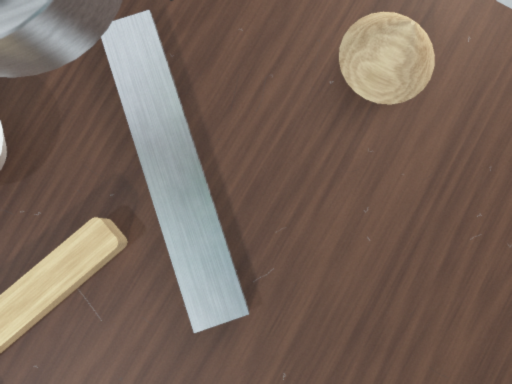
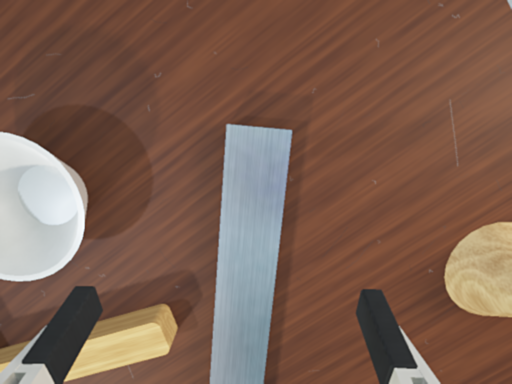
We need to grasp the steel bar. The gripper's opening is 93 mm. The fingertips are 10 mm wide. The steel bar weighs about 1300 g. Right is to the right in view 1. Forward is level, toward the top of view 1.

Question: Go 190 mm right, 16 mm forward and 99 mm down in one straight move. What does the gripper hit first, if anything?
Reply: The cone
